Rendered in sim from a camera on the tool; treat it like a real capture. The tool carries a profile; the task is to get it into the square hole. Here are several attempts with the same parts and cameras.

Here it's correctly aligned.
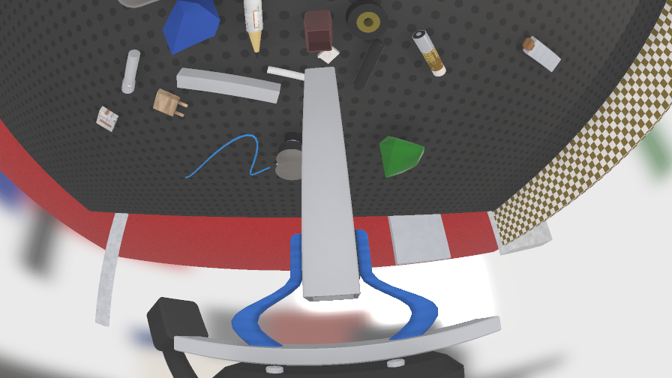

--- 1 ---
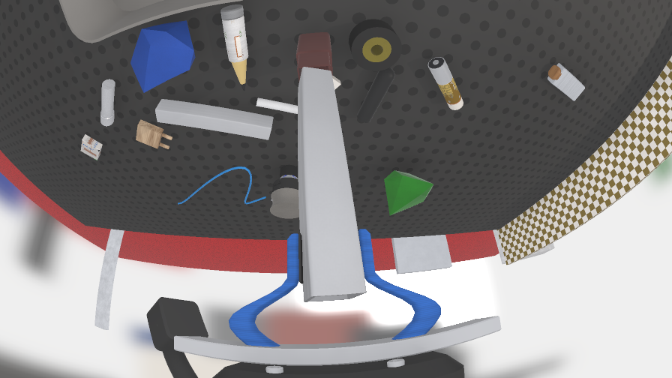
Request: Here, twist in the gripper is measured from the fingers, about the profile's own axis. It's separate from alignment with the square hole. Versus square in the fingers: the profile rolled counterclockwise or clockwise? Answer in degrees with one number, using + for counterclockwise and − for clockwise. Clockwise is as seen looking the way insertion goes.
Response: -17
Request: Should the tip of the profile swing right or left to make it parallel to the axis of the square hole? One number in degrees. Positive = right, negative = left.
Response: 2
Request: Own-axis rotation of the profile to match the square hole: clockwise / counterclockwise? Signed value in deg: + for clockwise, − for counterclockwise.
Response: -17
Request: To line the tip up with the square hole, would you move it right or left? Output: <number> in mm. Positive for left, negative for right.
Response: 0

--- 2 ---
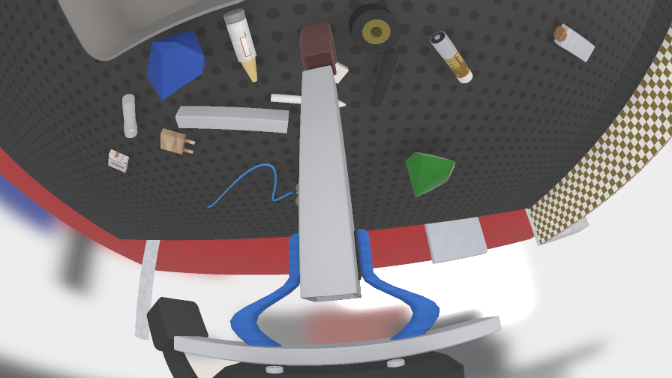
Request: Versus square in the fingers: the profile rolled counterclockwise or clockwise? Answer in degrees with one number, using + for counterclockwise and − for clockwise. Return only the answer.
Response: 9
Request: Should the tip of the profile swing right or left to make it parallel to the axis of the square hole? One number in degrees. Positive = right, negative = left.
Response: 0
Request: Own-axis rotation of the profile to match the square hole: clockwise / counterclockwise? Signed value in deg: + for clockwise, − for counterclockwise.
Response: 0
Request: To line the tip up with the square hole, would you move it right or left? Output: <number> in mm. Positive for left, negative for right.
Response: 0

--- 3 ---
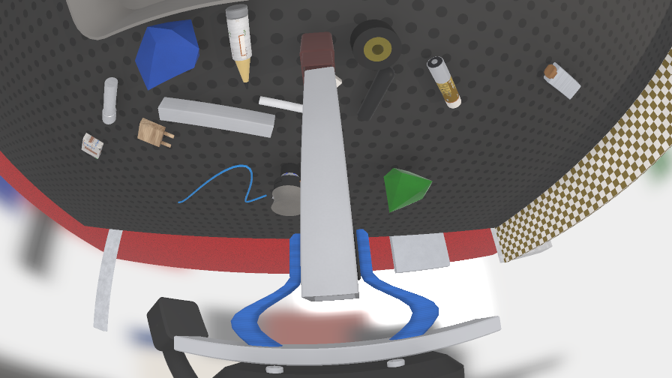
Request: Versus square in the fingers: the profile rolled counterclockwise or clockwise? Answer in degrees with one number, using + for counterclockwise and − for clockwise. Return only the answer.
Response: 5
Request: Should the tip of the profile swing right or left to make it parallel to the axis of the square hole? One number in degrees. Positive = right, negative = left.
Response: 0
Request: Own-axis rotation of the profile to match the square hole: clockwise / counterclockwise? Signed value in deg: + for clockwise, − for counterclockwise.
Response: 5
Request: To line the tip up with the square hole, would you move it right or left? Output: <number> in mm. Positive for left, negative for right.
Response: 2

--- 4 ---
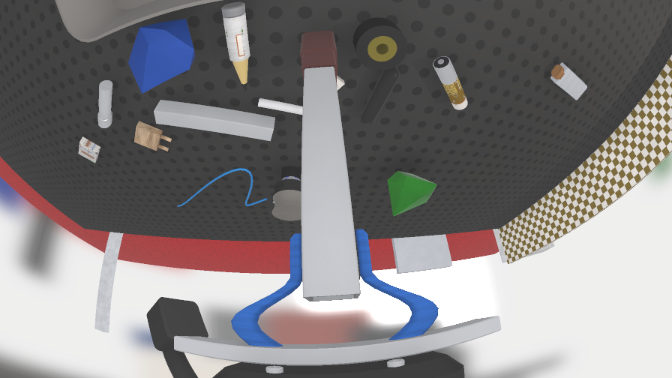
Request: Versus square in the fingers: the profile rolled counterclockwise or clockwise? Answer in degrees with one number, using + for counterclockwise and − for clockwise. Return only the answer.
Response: 0
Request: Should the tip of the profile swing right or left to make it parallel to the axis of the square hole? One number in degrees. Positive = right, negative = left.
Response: 0
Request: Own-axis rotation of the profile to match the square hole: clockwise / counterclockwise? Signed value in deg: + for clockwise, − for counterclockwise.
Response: 0
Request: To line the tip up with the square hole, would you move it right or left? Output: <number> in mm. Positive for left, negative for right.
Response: 0

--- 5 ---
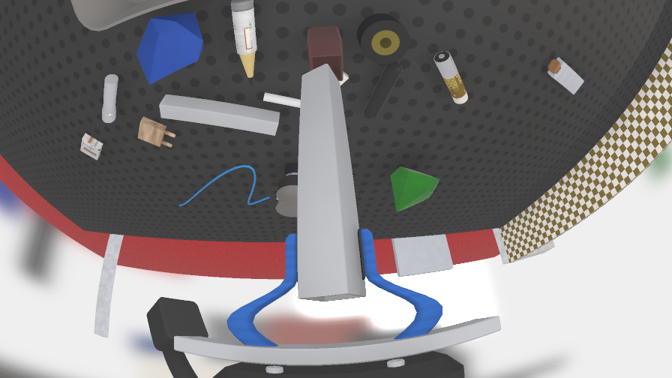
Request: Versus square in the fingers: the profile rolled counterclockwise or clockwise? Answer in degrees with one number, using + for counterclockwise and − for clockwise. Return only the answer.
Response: 25
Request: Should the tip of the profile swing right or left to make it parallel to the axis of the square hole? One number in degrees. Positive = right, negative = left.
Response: -1
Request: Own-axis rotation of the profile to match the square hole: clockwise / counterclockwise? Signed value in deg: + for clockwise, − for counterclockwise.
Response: 25
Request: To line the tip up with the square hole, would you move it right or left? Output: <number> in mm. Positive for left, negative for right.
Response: -5

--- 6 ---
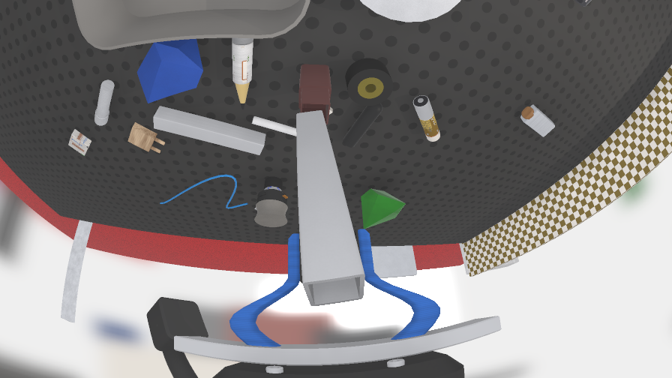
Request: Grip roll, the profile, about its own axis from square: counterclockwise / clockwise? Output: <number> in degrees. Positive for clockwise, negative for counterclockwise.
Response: -1
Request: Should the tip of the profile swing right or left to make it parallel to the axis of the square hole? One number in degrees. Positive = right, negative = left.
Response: 3
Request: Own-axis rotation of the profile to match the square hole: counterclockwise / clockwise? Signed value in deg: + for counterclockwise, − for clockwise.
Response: -8
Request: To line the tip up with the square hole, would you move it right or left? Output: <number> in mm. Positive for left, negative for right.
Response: -3

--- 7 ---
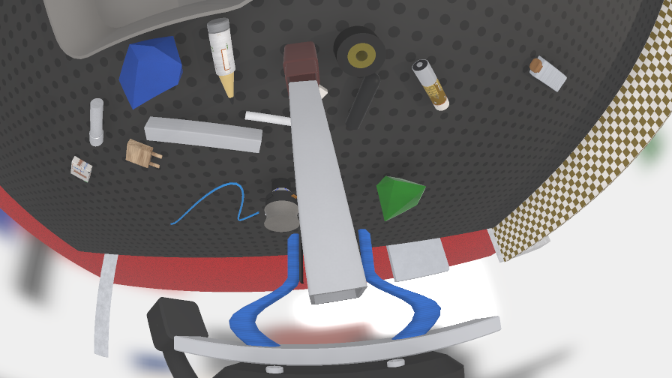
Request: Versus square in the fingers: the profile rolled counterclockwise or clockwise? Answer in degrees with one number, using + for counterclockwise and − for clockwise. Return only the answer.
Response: -5
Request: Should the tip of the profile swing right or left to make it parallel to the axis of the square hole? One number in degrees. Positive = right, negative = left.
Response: 2
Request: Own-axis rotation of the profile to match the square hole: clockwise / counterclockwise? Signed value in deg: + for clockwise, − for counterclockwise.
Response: -5
